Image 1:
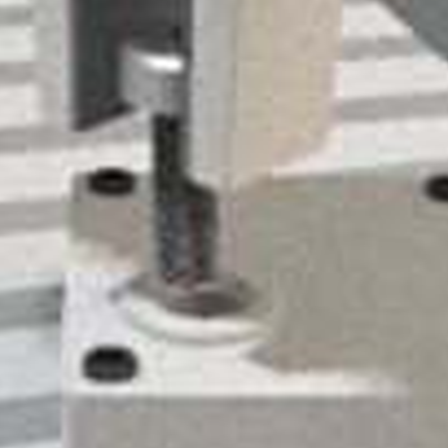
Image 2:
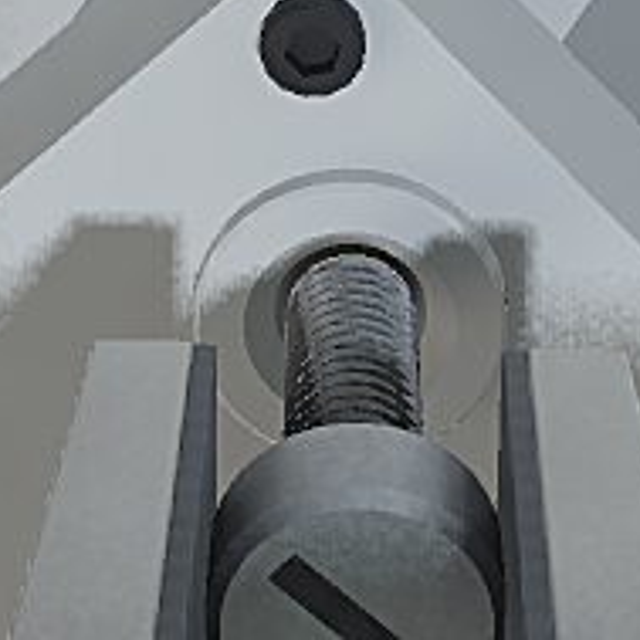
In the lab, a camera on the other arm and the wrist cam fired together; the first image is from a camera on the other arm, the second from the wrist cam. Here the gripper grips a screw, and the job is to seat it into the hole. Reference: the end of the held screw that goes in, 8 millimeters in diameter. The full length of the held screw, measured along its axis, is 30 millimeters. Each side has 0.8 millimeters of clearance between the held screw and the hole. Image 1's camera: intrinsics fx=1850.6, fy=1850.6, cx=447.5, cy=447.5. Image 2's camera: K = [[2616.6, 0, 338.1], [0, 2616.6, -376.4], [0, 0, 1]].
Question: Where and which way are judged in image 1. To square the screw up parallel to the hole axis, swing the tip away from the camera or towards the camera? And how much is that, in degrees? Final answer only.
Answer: Away, 1.1 degrees
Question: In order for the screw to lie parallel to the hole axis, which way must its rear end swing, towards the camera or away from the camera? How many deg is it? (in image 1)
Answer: Towards, 1.1 degrees
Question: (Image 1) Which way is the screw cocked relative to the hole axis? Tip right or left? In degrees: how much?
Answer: Right, 0.8 degrees
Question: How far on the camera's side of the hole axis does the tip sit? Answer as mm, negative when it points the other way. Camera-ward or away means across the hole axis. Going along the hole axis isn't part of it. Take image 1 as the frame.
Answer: 2
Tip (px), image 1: (185, 278)
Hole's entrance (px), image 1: (202, 293)
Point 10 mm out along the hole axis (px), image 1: (203, 218)
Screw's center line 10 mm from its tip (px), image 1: (184, 201)
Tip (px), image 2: (350, 310)
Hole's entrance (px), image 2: (350, 327)
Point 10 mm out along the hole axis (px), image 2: (348, 419)
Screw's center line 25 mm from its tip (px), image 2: (355, 570)
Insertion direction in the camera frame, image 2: [0.02, -0.28, 0.96]
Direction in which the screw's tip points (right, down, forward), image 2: [-0.01, -0.28, 0.96]
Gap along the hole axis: 3 mm
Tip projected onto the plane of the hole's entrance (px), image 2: (351, 283)
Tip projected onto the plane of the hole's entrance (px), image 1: (184, 302)
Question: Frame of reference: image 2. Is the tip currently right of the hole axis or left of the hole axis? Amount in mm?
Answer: 0 mm
